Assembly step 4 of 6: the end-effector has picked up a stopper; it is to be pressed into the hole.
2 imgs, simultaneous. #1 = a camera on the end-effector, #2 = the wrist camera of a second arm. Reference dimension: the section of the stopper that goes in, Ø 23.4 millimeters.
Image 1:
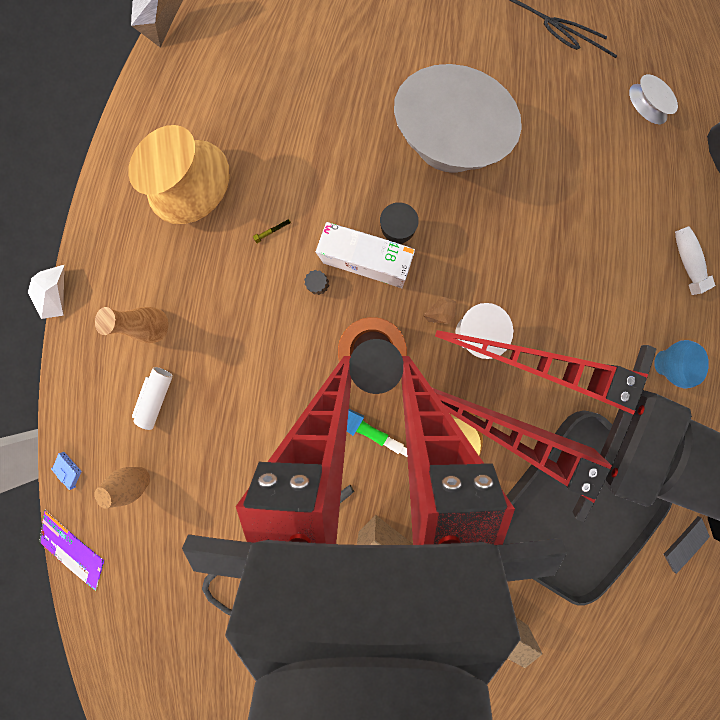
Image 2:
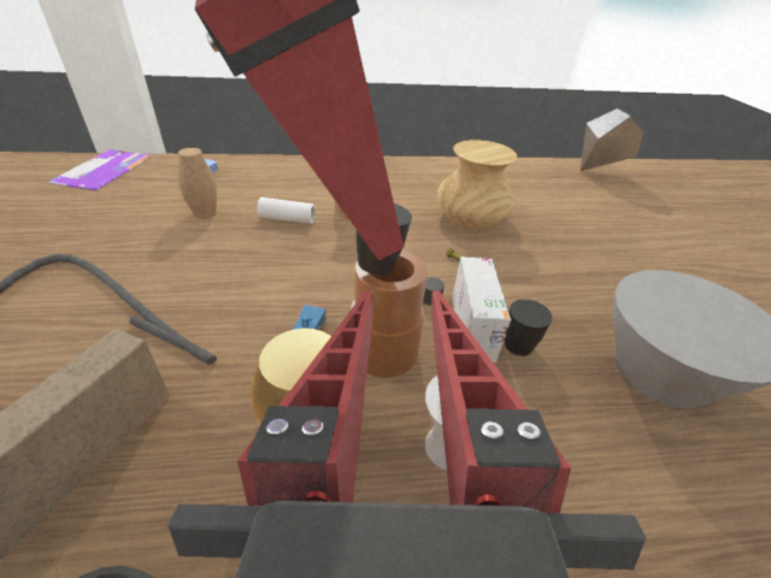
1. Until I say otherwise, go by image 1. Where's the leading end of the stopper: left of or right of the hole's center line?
Right

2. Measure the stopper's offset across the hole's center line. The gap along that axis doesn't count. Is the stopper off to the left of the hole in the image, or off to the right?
It's off to the right.

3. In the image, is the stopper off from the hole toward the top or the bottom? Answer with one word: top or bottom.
bottom

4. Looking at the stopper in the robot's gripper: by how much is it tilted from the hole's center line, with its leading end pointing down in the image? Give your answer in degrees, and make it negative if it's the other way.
+7

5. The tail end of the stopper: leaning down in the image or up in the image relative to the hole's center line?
Up
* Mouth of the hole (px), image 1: (372, 351)
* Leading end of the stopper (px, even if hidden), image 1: (377, 370)
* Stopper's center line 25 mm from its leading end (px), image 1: (376, 366)
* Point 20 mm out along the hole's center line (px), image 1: (371, 352)
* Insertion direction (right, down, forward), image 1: [0.05, -0.03, 1.00]
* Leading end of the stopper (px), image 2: (375, 264)
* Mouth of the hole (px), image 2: (391, 267)
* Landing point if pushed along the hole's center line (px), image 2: (375, 273)
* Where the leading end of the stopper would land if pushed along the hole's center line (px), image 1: (377, 369)

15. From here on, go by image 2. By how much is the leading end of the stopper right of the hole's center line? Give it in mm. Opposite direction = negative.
-7.9

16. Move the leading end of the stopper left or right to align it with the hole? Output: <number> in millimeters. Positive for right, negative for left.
+7.9

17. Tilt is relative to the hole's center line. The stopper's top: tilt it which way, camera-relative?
Toward the camera.

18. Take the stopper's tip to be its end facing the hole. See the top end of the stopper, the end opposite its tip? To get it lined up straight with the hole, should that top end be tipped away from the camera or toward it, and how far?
Toward the camera, 3 degrees.
